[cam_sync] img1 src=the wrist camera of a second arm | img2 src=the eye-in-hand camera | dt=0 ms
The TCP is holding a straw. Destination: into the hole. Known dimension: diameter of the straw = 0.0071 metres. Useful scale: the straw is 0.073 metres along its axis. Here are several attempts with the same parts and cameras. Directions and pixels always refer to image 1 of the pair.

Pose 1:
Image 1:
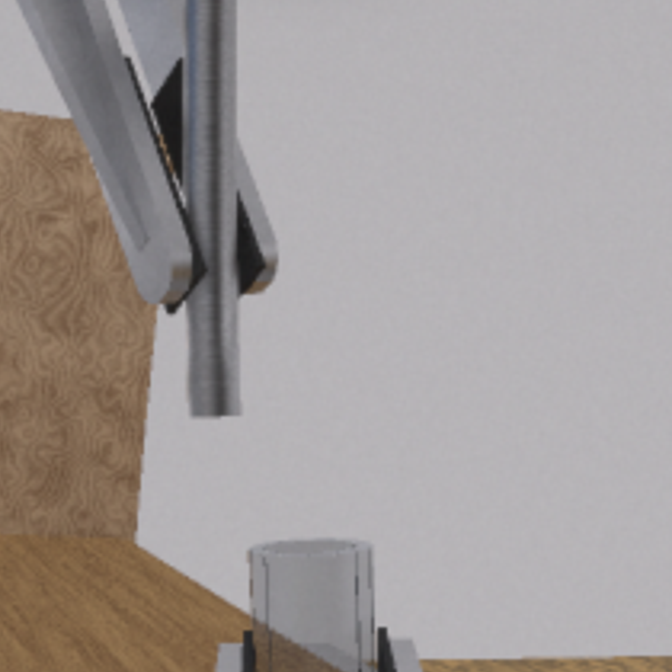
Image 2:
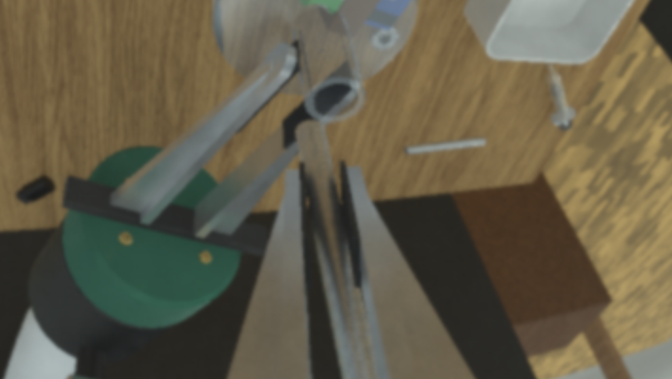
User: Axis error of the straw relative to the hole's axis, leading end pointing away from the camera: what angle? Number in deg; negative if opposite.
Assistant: 0
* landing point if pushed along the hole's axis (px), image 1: (220, 548)
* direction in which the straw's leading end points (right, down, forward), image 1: [0.02, 0.99, 0.14]

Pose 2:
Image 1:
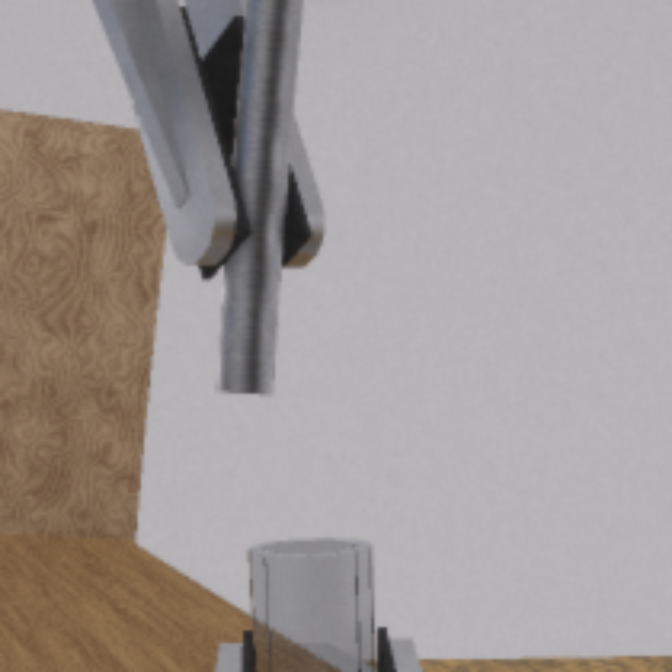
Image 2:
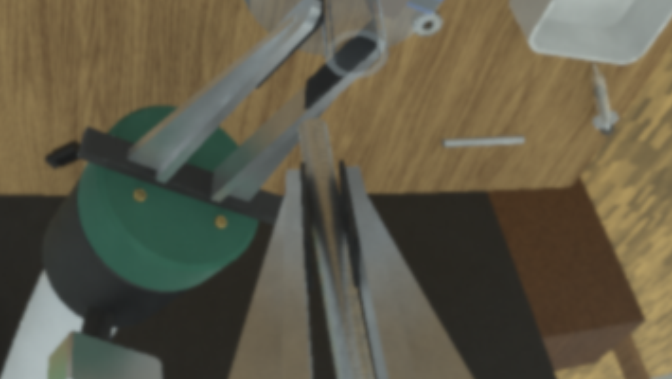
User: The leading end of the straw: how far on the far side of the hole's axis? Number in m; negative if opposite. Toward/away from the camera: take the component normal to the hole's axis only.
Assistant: -0.0109
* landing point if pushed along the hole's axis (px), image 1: (251, 561)
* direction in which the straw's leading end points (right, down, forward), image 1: [-0.07, 0.99, 0.13]

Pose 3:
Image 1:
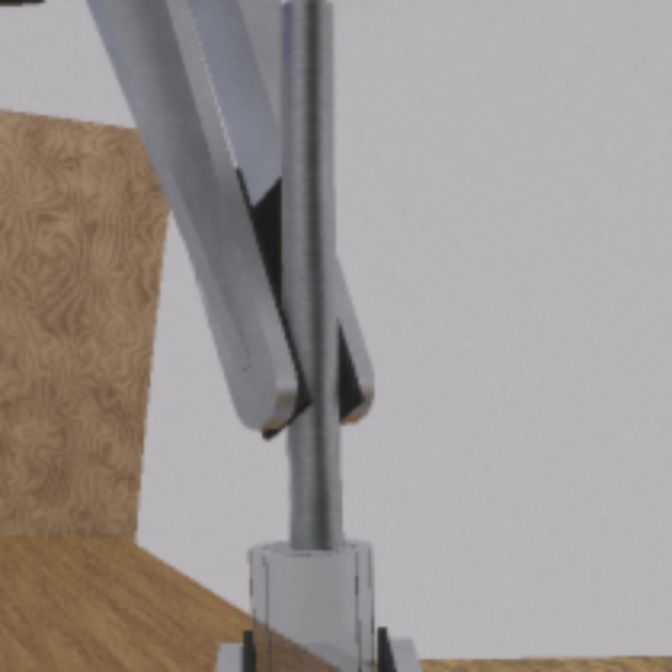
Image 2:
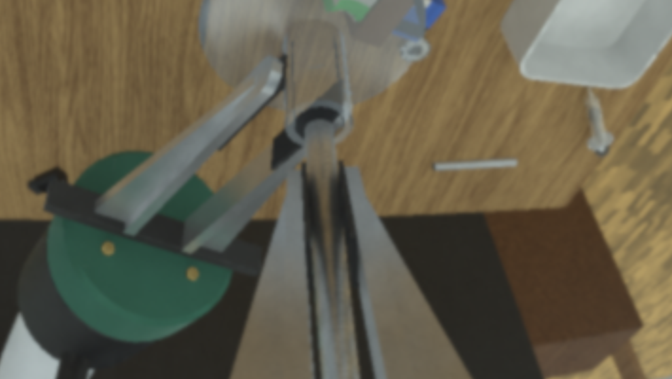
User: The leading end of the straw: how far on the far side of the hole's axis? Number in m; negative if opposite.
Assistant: -0.0013
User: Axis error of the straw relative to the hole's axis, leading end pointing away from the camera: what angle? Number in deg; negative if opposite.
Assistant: 0
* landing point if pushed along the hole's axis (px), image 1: (317, 547)
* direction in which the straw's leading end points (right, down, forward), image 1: [0.02, 0.99, 0.14]

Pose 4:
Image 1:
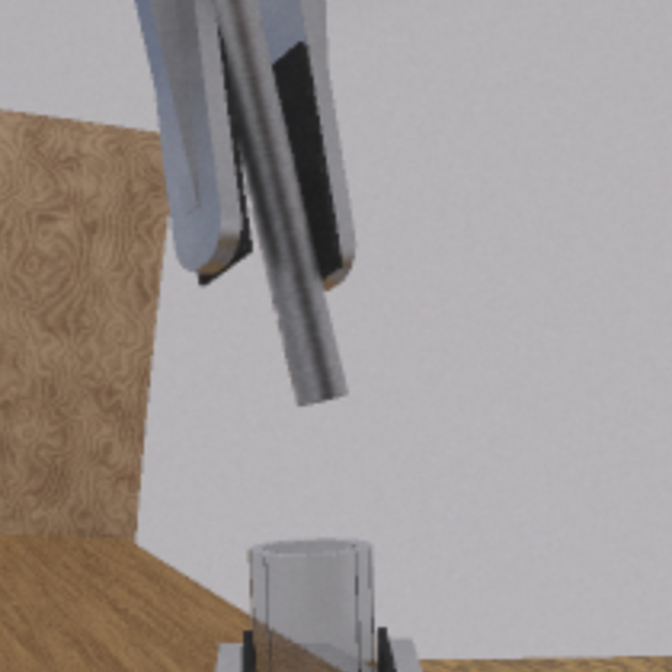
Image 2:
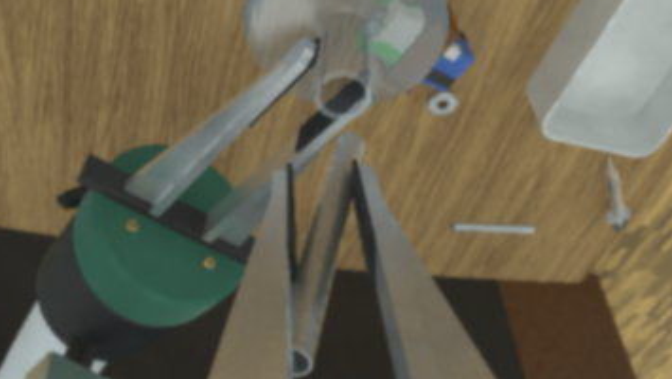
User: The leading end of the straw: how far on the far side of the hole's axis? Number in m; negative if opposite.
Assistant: 0.0008
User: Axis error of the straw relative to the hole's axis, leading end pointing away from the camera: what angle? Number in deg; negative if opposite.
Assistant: -3
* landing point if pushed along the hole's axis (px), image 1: (327, 545)
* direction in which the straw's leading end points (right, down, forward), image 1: [0.23, 0.97, 0.11]
